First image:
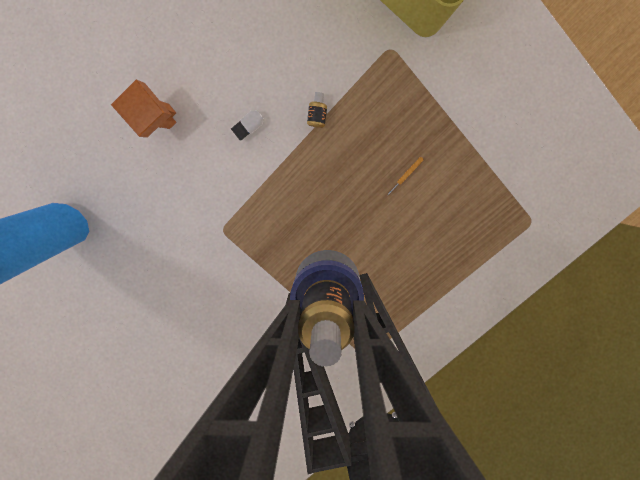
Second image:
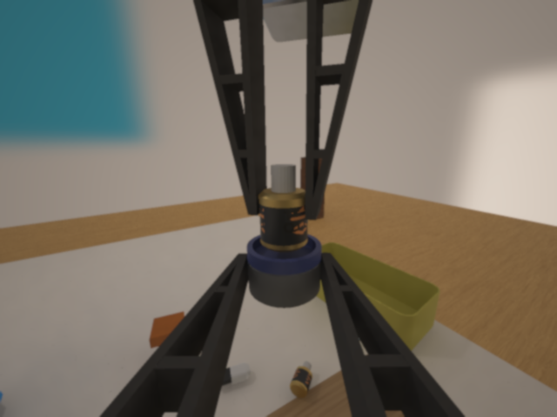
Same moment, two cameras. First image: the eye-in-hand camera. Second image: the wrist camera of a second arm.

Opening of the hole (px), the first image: [327, 299]
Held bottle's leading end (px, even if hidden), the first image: [327, 299]
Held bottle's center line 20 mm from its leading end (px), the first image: [326, 322]
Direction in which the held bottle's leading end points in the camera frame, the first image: [0.00, -0.26, 0.96]
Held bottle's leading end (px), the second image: [284, 243]
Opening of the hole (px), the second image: [284, 243]
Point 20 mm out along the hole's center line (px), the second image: [283, 206]
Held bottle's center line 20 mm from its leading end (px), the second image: [283, 205]
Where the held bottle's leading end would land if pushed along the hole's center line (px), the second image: [284, 243]
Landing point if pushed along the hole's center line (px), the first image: [327, 299]
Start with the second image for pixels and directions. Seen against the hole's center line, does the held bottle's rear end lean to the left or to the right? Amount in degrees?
0°
